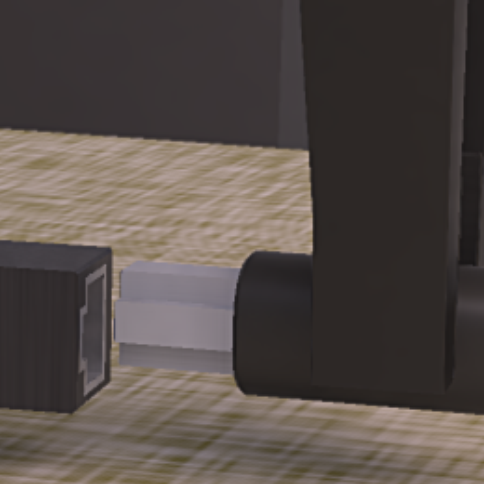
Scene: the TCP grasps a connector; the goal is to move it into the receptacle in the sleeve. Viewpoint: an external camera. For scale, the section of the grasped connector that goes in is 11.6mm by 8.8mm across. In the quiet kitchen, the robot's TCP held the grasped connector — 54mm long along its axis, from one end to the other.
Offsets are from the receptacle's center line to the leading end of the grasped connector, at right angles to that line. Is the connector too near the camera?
No
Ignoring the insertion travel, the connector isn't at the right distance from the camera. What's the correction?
Bring it closer to the camera.
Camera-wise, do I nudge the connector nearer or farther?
nearer
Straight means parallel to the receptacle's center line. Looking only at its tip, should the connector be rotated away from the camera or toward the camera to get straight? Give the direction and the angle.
Toward the camera, 2°
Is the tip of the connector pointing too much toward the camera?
No
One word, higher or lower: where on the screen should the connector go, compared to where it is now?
lower
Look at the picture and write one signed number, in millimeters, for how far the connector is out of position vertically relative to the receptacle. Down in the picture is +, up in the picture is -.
-2.3 mm
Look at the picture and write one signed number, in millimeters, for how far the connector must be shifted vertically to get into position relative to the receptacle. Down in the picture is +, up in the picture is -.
+2.3 mm
